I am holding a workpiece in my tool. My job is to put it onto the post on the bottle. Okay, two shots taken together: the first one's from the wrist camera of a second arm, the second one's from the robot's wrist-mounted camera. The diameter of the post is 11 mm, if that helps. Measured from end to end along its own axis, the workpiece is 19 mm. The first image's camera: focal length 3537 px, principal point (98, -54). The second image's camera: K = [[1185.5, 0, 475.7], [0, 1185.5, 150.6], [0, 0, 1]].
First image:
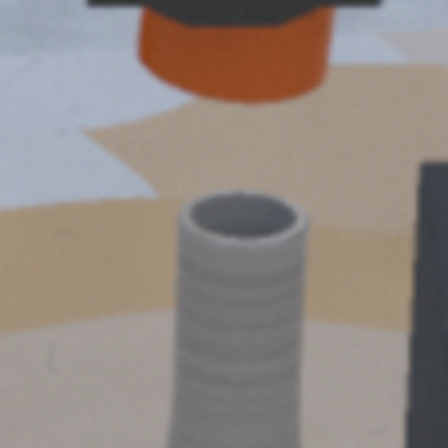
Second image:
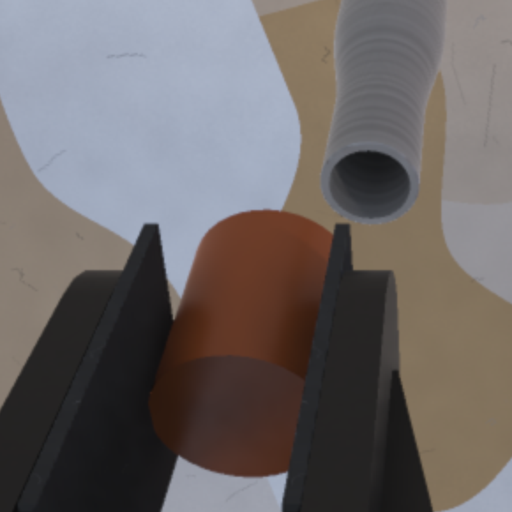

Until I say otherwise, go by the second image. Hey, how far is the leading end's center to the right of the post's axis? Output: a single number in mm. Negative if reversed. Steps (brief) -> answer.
Leading end at (275, 268), post at (369, 185)
Gap along the axis ≈ 16.9 mm
Pushed straight on, it lands at (297, 174)
Its miss has a component of 72.9 px to the left
Scale that way ≈ 9.17 px/mm
Offset = 72.9 / 9.17 = 7.9 mm
Final answer: -7.9
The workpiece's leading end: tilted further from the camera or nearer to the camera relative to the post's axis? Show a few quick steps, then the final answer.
If it were straight, the workpiece would be seen about 38° from end-on
It's seen about 43° from end-on
Its rear end leans 43 - 38 = 5° further from the camera, so its leading end points nearer to the camera
Final answer: Nearer
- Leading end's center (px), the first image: (231, 63)
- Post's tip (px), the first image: (243, 215)
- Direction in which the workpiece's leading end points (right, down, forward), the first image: [-0.10, 0.92, 0.38]
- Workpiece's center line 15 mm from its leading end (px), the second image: (247, 384)
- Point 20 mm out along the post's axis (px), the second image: (353, 300)
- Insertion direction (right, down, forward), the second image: [0.00, -0.53, 0.85]
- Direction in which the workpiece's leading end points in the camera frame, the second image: [0.02, -0.59, 0.81]
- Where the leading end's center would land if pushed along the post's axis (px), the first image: (224, 256)
